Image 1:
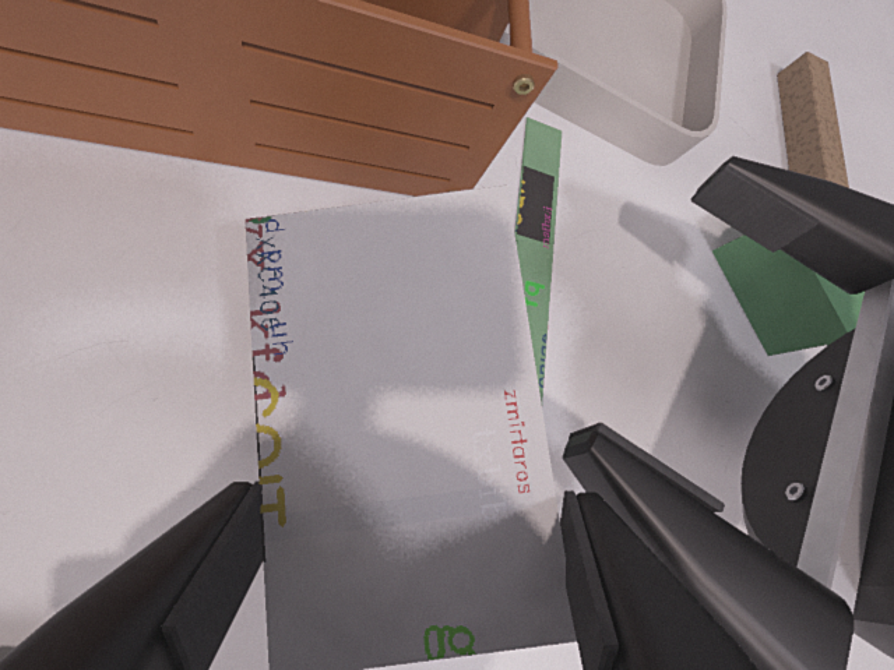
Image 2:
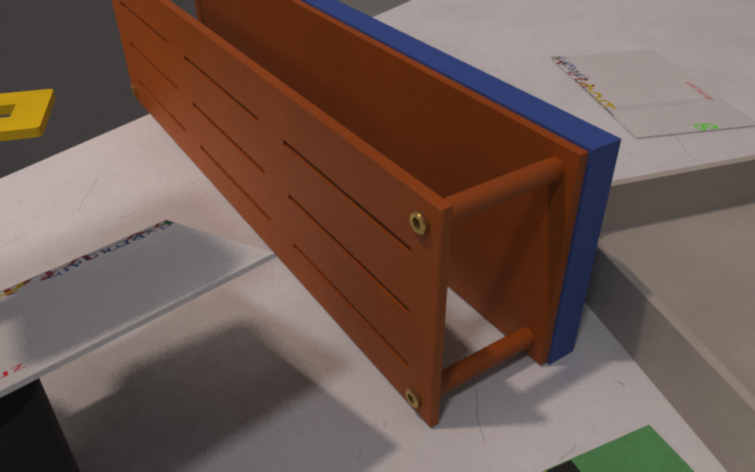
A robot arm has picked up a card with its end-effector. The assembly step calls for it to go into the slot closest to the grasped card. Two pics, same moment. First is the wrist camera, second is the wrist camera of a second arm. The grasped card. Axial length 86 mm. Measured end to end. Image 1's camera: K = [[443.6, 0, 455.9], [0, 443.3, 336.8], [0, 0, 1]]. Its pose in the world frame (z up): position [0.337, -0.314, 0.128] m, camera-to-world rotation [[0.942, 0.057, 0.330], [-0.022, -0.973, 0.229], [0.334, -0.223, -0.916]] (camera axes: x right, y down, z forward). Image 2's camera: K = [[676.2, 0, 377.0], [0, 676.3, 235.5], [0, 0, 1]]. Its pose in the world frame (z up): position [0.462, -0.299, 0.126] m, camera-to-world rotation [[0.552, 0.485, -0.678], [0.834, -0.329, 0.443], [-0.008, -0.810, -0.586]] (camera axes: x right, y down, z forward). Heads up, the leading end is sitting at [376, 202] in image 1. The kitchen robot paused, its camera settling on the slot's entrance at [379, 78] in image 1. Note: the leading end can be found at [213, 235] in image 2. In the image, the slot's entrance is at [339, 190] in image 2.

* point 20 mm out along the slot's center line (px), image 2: [257, 218]
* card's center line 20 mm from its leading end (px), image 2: [120, 278]

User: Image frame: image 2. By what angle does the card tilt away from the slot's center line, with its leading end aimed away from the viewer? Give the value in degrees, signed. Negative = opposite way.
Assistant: 5

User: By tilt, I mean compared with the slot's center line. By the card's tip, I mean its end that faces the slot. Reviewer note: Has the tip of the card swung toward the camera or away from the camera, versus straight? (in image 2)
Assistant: The tip has swung 5° away from the camera.
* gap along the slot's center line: 30 mm

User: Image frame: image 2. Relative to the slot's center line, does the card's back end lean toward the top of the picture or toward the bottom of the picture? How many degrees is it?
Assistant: 5° down

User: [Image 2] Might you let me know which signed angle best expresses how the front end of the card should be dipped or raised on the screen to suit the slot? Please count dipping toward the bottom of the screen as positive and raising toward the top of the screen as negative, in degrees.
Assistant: +5°
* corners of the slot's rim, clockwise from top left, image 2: [283, 139], [409, 246], [409, 253], [284, 146]
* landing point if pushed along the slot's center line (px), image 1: [378, 80]

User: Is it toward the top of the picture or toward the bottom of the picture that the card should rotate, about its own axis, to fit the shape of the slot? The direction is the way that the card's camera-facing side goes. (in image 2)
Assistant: down

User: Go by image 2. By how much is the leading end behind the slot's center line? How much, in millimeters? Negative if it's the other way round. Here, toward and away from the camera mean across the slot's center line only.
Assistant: 0

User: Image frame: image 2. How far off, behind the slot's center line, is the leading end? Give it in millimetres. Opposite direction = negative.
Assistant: 0
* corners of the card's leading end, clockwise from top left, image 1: [251, 217], [500, 185], [499, 187], [253, 219]
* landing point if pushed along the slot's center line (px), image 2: [339, 191]
